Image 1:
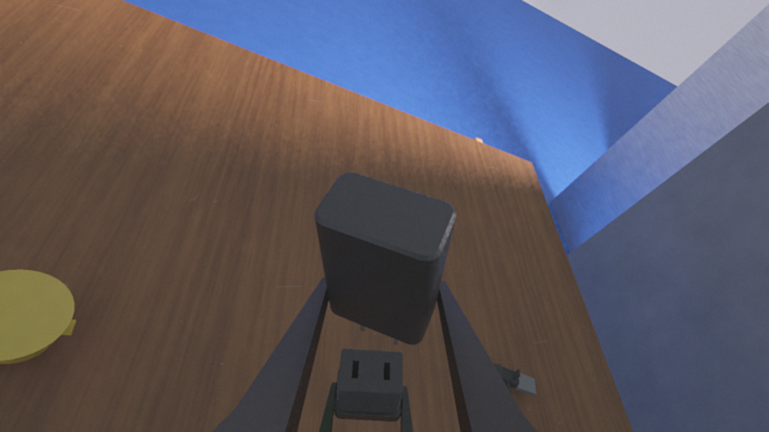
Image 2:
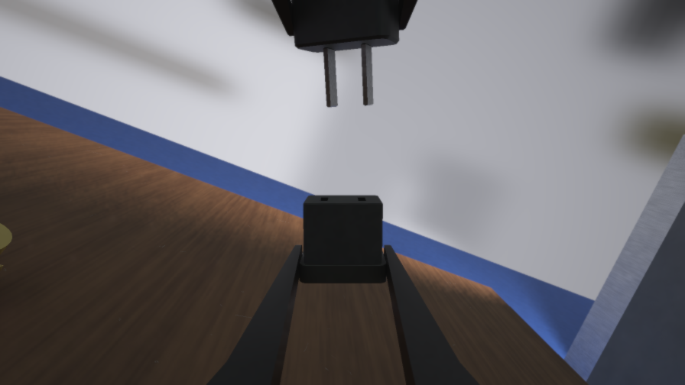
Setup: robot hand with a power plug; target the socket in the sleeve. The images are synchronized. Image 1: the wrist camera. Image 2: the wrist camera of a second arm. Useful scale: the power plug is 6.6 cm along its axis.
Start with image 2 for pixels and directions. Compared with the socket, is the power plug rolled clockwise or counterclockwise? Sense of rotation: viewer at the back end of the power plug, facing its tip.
Clockwise
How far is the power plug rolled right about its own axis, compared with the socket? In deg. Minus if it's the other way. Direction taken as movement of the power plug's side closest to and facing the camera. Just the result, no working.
-21
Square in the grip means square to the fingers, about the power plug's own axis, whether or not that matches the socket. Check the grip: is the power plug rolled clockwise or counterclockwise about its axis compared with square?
Clockwise
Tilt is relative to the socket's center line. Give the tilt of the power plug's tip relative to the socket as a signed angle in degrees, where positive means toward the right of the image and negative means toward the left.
+3°
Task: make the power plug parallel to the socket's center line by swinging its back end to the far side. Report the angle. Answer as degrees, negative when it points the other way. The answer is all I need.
5
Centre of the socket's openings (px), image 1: [371, 370]
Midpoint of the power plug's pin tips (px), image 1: [382, 330]
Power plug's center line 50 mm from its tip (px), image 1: [384, 250]
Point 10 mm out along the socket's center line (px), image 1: [372, 358]
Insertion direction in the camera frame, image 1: [-0.07, 0.70, 0.71]
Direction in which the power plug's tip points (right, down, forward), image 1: [-0.02, 0.63, 0.77]
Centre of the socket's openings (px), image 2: [342, 199]
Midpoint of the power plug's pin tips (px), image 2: [350, 106]
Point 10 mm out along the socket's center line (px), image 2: [342, 169]
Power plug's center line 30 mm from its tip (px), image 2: [345, 8]
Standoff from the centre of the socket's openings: 31.0 mm
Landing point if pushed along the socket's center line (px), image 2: [349, 198]
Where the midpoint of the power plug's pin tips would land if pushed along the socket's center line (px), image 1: [377, 369]
